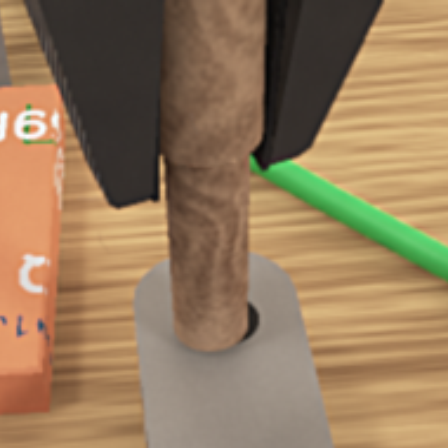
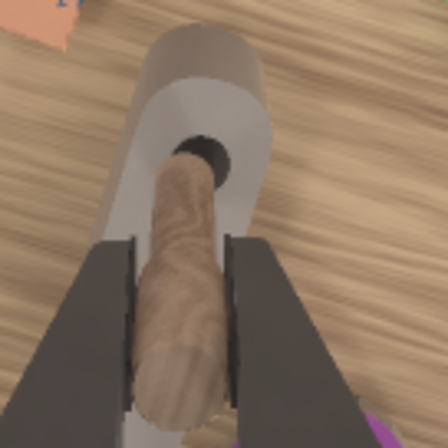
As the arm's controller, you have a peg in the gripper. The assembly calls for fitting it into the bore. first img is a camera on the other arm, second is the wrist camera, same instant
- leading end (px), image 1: (210, 324)
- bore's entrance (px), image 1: (222, 319)
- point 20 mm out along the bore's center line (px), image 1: (223, 184)
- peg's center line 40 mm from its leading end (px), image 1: (202, 6)
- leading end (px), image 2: (184, 182)
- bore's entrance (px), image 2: (199, 165)
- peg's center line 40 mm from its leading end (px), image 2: (180, 354)
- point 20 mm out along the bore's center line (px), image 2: (202, 237)
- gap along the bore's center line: 2 mm
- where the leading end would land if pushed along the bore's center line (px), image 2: (184, 176)
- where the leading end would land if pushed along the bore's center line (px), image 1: (210, 334)

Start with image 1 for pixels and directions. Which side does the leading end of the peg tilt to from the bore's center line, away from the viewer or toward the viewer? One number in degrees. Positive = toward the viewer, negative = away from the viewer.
-1

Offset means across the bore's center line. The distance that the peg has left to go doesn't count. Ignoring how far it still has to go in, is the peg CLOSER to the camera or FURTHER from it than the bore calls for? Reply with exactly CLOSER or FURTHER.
CLOSER

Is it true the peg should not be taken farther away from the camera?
No

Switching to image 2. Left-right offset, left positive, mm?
2 mm

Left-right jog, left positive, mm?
-2 mm

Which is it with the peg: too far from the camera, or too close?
Too far from the camera, 2 mm.
